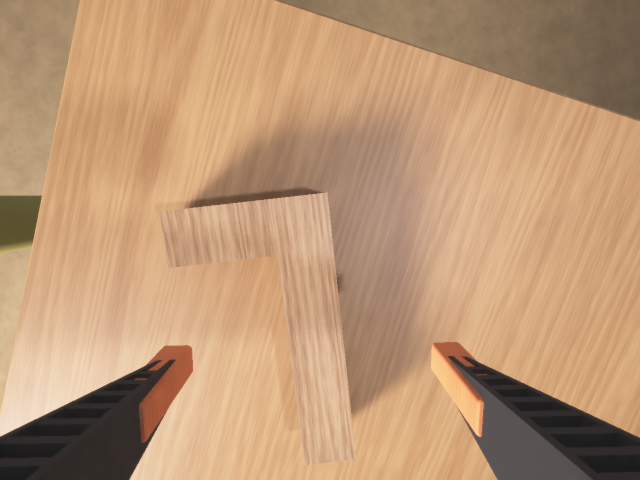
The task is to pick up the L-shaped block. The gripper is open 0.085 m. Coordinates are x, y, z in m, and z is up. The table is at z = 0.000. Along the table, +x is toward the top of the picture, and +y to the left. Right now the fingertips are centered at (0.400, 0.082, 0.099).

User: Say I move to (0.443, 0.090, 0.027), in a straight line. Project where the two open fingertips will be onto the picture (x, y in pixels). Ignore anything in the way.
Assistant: (218, 220) and (374, 220)

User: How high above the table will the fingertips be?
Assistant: 0.027 m

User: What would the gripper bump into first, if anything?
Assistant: The L-shaped block

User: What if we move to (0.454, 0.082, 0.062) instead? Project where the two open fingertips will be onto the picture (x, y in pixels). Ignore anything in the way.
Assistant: (215, 203) and (407, 202)

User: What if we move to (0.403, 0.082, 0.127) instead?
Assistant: (156, 394) and (466, 390)

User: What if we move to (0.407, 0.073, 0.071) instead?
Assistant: (234, 311) and (429, 310)

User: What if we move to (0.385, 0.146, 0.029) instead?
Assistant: (121, 326) and (273, 324)

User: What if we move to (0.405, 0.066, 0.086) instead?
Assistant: (245, 330) and (459, 327)

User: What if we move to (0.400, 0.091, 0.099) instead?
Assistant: (167, 359) and (406, 356)

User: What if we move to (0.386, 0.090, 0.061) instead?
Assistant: (204, 347) and (385, 345)

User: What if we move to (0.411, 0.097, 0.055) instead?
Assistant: (190, 293) and (368, 291)
